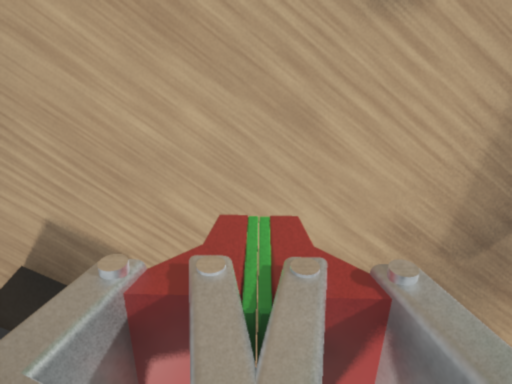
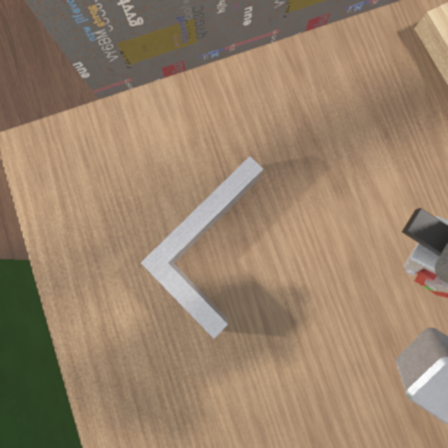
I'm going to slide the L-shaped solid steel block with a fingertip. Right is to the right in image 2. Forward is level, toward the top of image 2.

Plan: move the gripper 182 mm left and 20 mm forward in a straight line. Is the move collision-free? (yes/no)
yes
